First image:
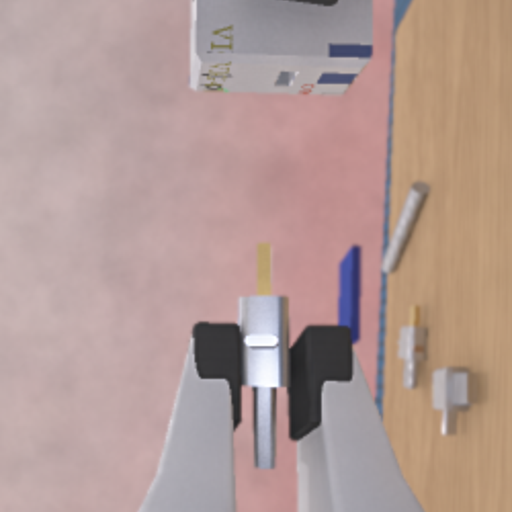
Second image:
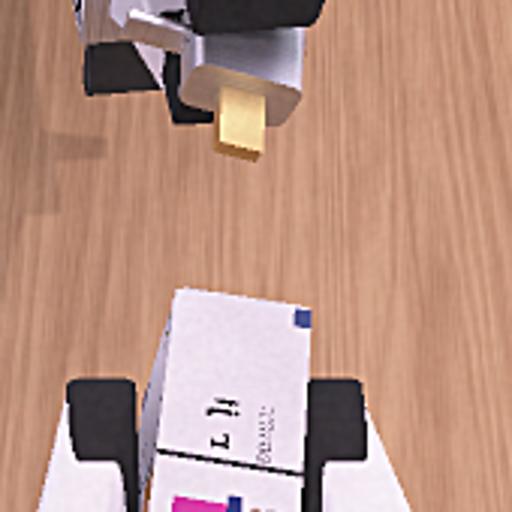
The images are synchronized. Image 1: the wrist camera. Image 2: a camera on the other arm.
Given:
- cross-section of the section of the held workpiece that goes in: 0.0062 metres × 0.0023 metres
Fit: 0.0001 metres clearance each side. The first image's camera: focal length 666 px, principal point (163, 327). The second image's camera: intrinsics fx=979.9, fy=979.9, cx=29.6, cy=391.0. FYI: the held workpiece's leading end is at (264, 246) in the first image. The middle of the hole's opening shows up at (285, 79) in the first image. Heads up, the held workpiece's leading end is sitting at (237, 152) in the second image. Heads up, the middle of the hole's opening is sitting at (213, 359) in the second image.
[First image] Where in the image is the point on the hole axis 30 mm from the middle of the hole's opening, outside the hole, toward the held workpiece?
(282, 250)

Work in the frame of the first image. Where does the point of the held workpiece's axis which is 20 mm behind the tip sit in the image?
(264, 362)

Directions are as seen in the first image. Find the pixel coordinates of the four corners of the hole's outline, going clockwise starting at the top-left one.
(281, 71), (296, 72), (288, 86), (274, 86)

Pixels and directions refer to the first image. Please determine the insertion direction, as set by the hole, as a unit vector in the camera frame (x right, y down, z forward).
[0.02, -1.00, 0.03]

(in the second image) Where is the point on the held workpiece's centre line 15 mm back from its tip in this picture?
(241, 66)

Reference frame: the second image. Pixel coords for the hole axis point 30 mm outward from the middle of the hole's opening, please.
(233, 163)

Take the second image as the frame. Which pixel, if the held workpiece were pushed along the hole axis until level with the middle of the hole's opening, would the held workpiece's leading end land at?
(217, 346)

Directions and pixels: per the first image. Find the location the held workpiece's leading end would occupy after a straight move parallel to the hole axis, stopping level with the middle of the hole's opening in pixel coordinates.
(267, 78)

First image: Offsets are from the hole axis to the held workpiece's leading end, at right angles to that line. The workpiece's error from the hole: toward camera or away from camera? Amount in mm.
Toward camera, 0.7 mm.

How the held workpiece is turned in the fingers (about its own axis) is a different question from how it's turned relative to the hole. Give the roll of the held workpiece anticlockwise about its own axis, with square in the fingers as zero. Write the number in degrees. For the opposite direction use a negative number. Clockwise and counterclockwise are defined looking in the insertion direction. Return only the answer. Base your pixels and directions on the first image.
12

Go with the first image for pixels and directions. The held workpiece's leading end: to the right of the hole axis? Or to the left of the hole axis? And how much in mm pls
3.1 mm left

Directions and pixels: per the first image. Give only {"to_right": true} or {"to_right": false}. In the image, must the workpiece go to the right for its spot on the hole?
{"to_right": true}

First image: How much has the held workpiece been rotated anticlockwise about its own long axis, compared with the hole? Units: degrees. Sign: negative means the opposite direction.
12

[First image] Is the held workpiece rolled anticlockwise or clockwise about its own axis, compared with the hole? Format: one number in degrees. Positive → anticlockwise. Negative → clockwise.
12

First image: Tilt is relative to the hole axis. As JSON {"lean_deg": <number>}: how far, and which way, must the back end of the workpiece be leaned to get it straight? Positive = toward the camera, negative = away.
{"lean_deg": -2}

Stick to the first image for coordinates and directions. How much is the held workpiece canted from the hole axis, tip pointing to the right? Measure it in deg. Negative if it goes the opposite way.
-1
